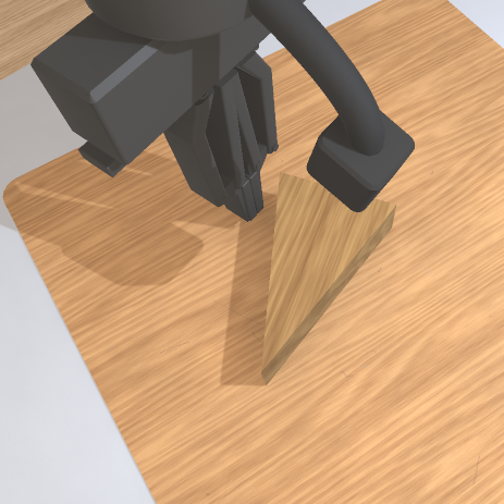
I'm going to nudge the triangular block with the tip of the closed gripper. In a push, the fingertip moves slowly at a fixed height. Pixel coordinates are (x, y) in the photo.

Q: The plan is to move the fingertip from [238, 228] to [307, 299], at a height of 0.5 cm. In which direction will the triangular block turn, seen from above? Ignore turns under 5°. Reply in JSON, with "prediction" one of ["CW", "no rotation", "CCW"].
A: {"prediction": "CCW"}
